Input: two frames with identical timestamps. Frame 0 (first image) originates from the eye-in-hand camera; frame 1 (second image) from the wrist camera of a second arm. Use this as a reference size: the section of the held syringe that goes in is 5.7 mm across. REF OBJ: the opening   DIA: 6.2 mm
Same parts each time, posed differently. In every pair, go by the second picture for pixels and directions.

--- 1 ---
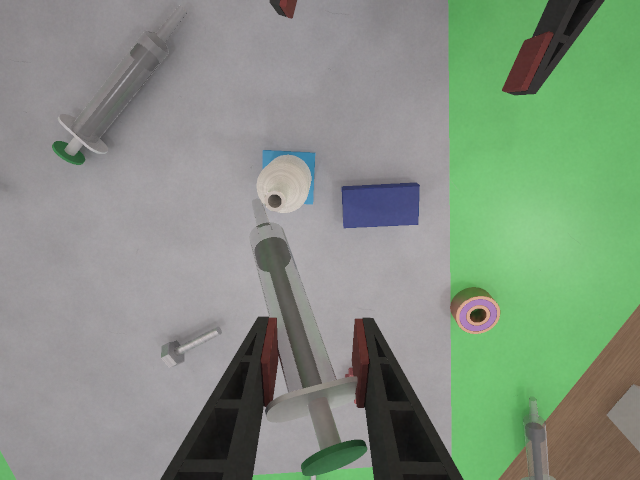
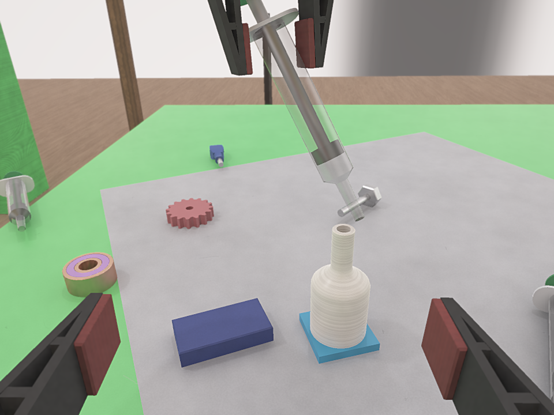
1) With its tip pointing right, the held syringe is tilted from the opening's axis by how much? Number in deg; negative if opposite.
28.8

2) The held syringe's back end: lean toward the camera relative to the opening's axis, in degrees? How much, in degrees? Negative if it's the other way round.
-13.9
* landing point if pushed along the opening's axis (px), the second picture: [359, 226]

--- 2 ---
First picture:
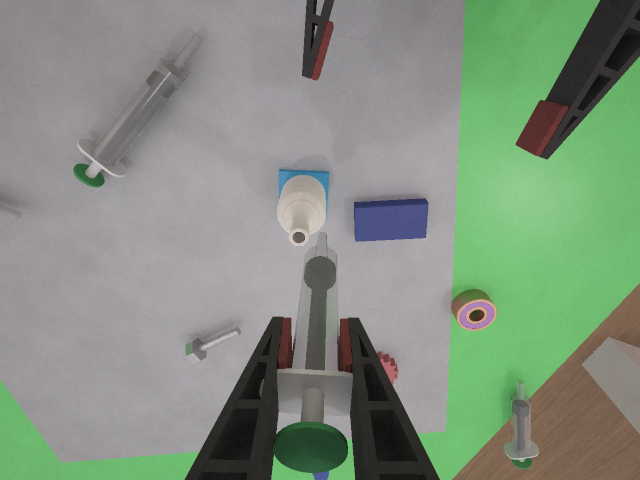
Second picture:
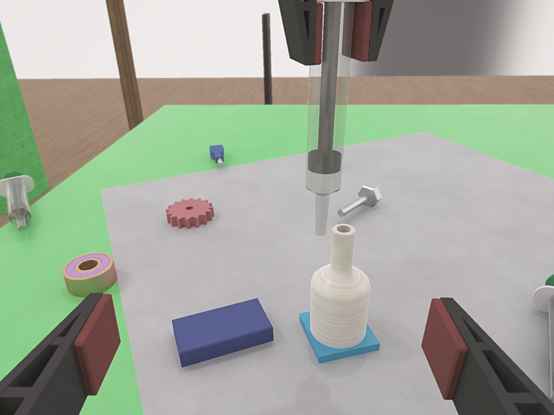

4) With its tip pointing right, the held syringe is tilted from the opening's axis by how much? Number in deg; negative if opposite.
-1.1

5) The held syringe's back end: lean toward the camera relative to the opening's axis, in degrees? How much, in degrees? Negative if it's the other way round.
-2.0
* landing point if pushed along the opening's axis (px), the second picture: [320, 234]

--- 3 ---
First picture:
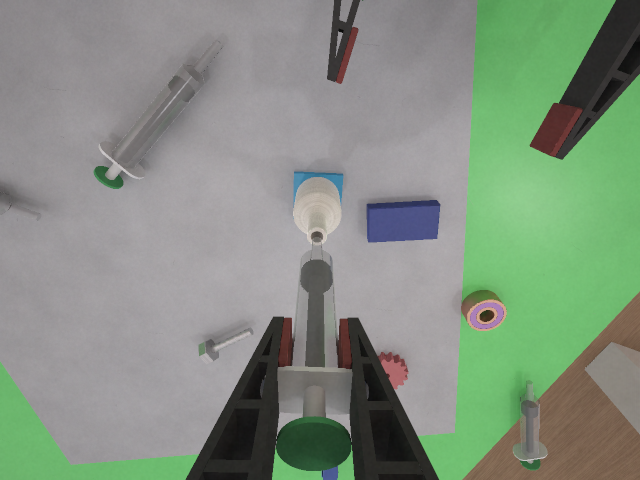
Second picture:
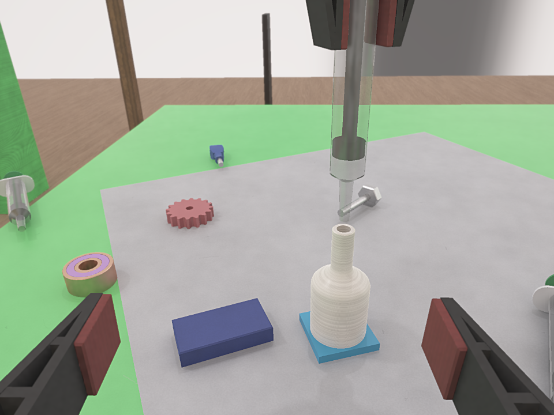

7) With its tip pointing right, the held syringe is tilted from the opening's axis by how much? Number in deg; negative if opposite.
0.0

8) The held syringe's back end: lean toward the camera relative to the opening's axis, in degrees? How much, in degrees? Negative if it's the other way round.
0.0
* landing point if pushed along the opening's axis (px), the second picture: [343, 228]

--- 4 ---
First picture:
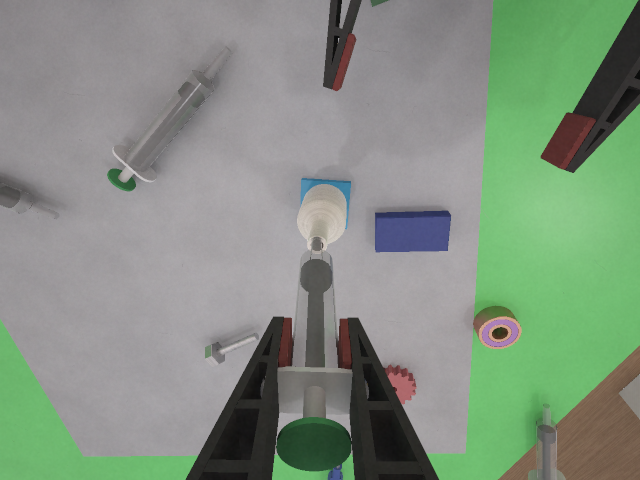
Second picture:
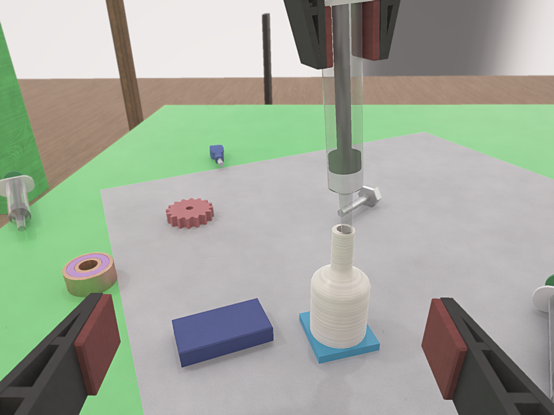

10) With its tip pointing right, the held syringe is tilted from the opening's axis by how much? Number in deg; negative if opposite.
4.6

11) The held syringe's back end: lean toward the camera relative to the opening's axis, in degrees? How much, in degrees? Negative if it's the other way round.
1.1
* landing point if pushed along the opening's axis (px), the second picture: [346, 231]

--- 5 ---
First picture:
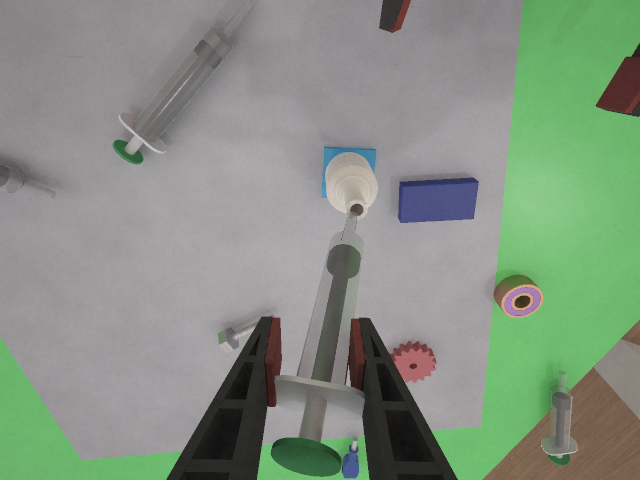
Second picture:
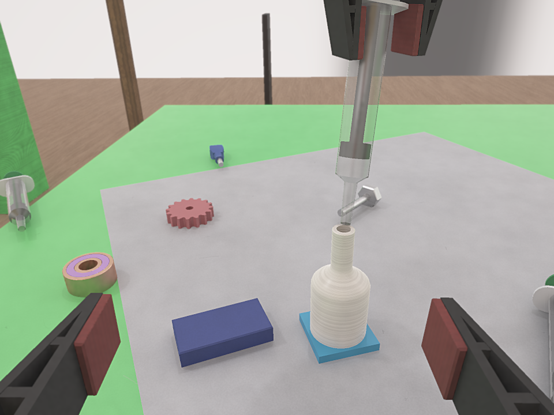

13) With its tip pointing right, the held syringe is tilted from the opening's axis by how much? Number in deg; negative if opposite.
-3.7

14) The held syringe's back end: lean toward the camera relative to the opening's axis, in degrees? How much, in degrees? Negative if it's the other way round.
-15.2
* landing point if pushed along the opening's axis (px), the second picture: [345, 225]
